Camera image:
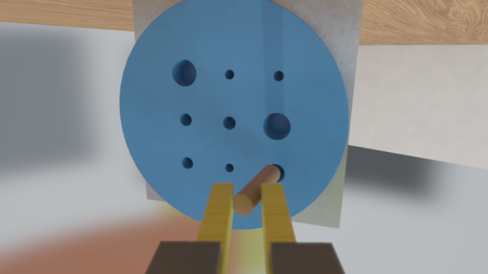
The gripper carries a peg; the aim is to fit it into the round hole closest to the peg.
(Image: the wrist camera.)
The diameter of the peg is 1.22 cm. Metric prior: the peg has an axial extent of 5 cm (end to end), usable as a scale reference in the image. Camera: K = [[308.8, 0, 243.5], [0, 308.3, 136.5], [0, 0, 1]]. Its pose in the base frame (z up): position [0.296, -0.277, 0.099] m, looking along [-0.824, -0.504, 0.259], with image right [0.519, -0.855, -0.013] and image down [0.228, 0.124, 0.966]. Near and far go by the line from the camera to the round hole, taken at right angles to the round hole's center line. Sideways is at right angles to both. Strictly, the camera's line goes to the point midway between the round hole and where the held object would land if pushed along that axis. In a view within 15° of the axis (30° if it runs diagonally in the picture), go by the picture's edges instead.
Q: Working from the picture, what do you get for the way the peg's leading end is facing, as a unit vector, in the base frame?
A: [-0.59, -0.81, 0.00]

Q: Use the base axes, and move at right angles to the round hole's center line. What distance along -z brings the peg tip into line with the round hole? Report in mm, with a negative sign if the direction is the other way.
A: -5

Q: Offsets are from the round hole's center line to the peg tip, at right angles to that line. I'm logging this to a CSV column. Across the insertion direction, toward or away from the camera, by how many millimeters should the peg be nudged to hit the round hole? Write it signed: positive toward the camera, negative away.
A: -4

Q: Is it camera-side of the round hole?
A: Yes.

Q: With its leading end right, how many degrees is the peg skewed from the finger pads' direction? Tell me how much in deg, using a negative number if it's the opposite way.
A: 22

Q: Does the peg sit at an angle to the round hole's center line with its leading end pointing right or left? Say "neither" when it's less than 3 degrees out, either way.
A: Right

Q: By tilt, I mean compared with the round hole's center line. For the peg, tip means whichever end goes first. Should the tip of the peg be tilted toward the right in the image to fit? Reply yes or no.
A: no

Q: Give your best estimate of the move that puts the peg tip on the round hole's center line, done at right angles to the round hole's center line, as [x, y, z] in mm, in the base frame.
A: [0.1, -0.1, 4.7]
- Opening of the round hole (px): (274, 173)
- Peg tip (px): (271, 173)
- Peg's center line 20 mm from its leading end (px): (261, 184)
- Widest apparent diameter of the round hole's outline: 19 px
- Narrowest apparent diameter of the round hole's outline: 17 px
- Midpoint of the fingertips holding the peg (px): (247, 194)
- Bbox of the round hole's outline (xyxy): [265, 164, 284, 182]
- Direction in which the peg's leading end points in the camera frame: [0.39, -0.23, 0.89]
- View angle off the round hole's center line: 23 degrees
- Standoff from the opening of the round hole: 12 mm
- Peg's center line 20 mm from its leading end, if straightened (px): (264, 184)
